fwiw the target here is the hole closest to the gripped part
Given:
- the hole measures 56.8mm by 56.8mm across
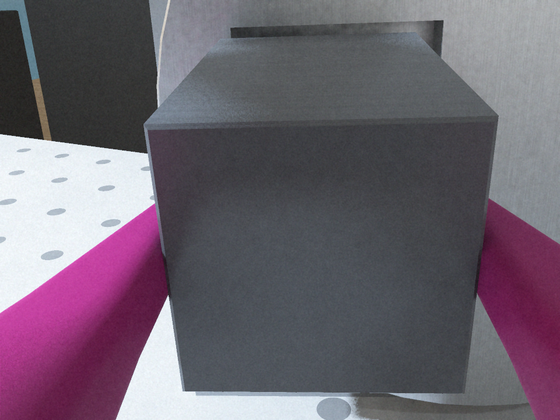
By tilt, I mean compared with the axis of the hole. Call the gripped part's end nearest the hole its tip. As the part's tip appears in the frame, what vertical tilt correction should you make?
Tip tilted down
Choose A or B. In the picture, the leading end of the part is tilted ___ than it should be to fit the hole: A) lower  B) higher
B
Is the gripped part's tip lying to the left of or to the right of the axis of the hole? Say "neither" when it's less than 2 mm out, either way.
left
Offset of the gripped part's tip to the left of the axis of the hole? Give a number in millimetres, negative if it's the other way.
+5
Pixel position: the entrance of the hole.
(335, 127)
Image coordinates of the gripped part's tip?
(318, 128)
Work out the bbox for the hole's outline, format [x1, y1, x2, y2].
[230, 20, 443, 219]
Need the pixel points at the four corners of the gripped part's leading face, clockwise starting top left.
(223, 40), (412, 34), (402, 206), (237, 208)
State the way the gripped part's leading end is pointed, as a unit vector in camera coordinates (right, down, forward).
[0.06, -0.43, 0.90]
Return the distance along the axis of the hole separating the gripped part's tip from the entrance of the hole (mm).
4 mm
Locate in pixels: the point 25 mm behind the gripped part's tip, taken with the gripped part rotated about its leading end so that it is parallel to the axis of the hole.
(318, 155)
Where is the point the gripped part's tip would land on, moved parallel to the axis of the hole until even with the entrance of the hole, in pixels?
(318, 124)
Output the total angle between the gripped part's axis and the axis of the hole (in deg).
3 deg
